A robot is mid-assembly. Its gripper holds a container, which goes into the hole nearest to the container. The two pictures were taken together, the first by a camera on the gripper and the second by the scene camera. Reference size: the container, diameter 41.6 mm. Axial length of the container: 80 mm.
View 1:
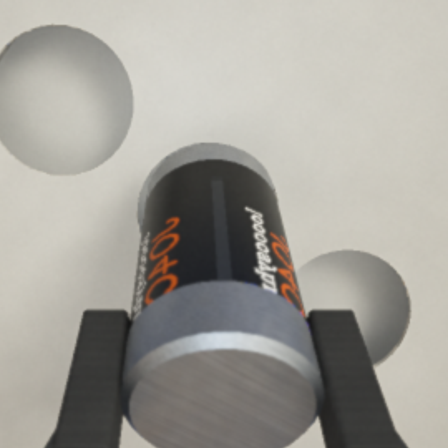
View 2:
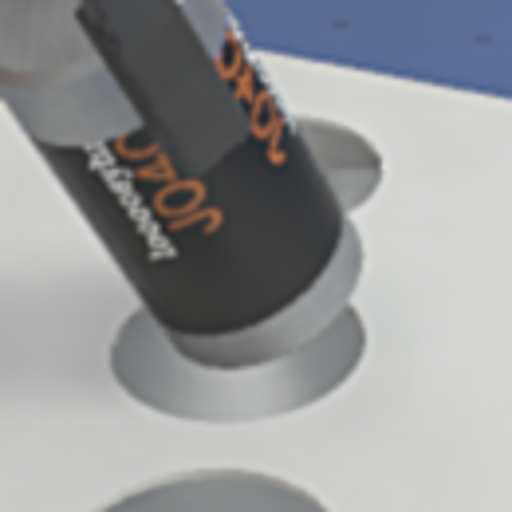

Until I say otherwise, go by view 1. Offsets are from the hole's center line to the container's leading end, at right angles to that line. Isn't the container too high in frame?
Yes
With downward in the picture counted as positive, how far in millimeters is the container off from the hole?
-7 mm
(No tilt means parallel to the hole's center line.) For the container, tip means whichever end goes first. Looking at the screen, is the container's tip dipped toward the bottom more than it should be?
No
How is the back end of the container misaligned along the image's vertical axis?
Tilted down
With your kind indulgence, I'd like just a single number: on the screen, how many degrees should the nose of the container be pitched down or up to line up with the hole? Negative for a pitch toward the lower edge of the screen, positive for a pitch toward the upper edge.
-22.6°
